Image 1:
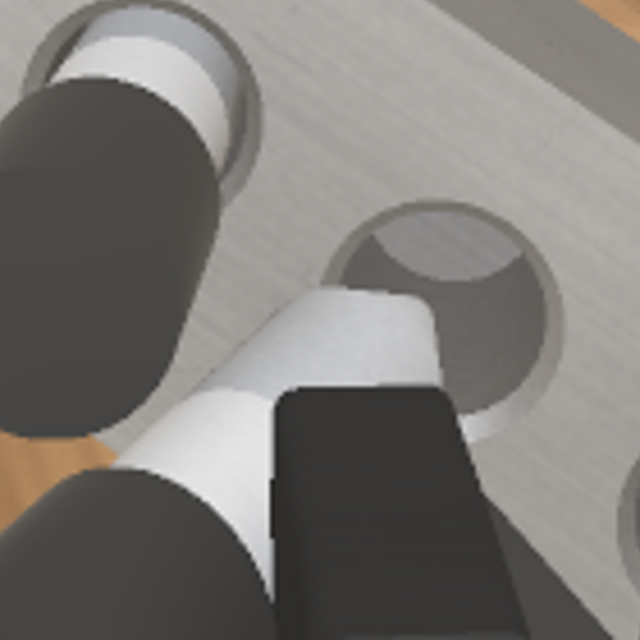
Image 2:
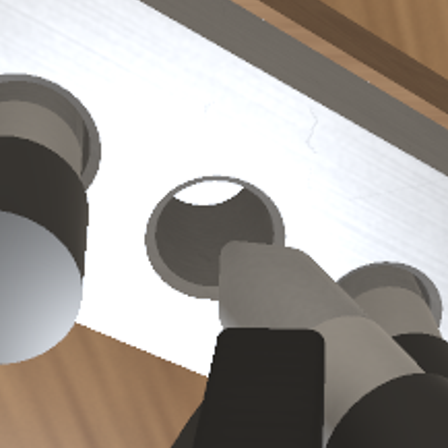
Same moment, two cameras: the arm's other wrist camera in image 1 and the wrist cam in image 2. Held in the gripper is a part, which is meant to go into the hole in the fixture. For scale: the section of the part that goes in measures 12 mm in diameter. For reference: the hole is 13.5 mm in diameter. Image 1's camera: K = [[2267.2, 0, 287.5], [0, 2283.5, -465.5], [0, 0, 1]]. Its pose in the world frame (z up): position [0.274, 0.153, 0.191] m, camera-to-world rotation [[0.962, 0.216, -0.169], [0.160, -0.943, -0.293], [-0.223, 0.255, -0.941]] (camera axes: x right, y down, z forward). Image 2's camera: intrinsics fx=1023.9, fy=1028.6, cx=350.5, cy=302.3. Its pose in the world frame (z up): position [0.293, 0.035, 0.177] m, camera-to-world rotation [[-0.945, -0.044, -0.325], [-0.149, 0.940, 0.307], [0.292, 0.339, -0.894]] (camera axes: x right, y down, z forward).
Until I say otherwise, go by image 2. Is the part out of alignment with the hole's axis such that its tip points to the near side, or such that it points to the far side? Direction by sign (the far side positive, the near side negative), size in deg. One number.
-1.8
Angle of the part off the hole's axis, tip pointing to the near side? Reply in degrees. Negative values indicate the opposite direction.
+1.8
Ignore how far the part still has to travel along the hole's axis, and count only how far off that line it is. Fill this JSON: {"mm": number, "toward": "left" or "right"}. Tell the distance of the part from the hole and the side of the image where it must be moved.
{"mm": 1.6, "toward": "left"}
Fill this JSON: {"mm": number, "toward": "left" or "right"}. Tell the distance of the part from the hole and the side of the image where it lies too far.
{"mm": 1.6, "toward": "right"}
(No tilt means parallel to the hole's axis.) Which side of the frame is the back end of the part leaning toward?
Right
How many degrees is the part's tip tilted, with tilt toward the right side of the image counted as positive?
-17.2°
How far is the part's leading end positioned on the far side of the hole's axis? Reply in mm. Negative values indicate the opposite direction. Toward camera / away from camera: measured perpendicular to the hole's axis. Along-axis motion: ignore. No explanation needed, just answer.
+1.0
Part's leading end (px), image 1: [411, 319]
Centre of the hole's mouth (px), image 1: [439, 322]
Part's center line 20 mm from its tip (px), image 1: [284, 458]
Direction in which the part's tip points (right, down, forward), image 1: [0.40, -0.06, 0.92]
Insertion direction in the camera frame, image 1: [0.11, -0.08, 0.99]
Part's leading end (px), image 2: [232, 252]
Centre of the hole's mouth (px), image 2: [215, 240]
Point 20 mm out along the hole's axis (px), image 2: [229, 336]
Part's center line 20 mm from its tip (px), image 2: [309, 342]
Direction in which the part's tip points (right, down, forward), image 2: [-0.46, -0.47, 0.75]
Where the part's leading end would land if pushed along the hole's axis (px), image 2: [231, 245]
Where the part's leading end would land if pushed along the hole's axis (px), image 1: [412, 307]
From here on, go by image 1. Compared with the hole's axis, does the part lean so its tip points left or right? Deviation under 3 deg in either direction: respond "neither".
Right
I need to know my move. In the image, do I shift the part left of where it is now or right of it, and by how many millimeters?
Right of it, 1.8 mm
